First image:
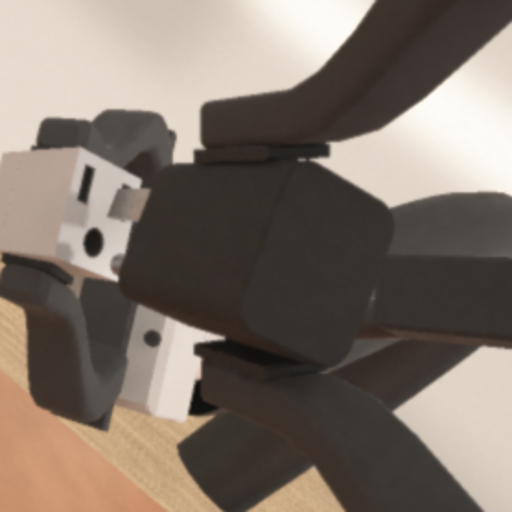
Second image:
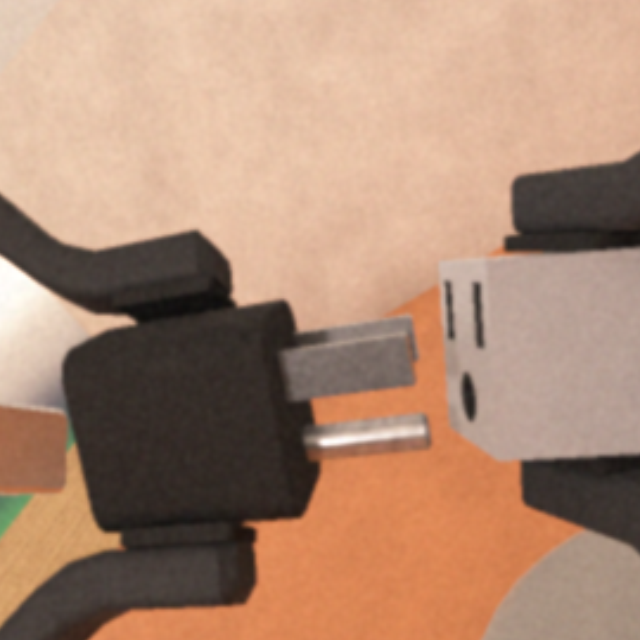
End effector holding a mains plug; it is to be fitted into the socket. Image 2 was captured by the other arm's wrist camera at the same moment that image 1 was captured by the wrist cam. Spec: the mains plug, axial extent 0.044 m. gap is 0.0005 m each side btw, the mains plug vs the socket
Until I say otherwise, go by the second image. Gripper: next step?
Swing the mains plug's rear end 4° toward the top of the picture and 16° to the near side, pivoting on its tip. Turn it 5° counterclockwise, as seen from its rear end. Shift the mains plug 4 mm toward the top of the picture and 2 mm to the far side. Then guide it straight in.
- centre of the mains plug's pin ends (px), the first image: (128, 238)
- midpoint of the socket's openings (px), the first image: (99, 216)
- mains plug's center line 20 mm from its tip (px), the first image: (198, 248)
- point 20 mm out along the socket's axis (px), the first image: (184, 220)
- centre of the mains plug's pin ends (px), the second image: (421, 386)
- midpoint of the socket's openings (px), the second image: (465, 351)
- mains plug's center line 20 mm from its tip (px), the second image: (268, 405)
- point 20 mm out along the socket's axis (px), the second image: (309, 362)
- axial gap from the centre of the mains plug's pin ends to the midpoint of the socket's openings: 6 mm
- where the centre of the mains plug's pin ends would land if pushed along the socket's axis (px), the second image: (473, 383)
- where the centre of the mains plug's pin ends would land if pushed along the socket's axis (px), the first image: (103, 236)
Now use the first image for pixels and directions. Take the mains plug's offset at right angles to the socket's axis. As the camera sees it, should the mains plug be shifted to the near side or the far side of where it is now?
the near side
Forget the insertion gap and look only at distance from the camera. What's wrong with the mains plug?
Too far from the camera.
